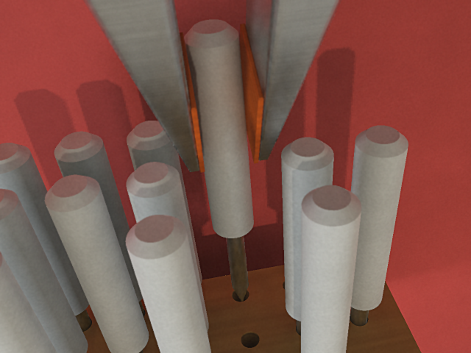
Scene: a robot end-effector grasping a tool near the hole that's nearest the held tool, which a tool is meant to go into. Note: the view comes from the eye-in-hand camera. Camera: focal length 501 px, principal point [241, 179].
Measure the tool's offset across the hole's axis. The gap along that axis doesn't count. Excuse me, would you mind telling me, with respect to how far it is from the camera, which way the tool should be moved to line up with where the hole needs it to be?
Farther from the camera

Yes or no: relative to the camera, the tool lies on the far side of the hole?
No

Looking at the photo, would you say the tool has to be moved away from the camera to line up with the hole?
Yes
